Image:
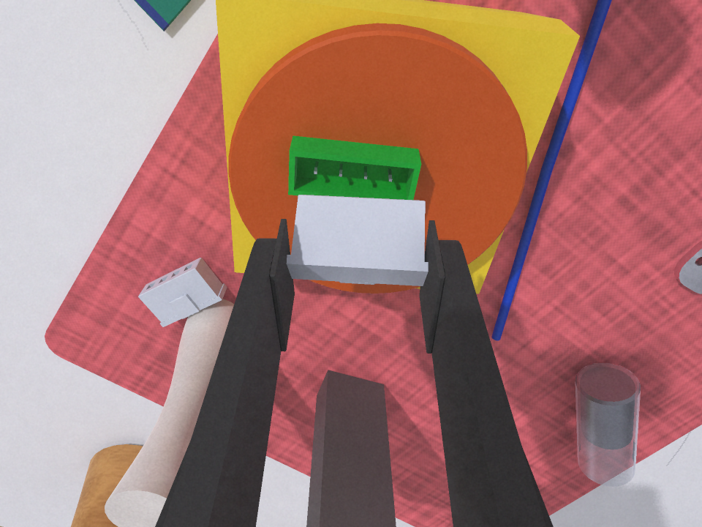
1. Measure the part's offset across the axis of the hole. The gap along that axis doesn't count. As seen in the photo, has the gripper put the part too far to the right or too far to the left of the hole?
It has put it too far to the right.
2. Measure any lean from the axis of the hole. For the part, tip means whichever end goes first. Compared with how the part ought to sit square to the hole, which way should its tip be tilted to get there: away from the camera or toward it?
Away from the camera
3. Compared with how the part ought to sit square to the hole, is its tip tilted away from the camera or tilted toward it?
Toward it
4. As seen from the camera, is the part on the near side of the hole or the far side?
far
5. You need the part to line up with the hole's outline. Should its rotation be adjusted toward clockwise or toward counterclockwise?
It should be adjusted toward clockwise.
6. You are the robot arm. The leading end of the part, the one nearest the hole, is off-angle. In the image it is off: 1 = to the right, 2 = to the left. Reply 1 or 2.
1
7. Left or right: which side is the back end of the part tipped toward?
Left
